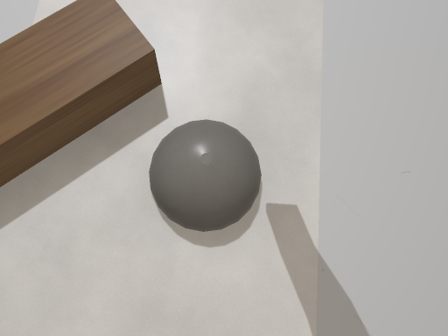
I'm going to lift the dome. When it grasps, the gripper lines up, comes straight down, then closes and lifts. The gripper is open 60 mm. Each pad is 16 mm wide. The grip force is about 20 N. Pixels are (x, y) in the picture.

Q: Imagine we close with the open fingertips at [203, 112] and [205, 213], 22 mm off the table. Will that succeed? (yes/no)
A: no
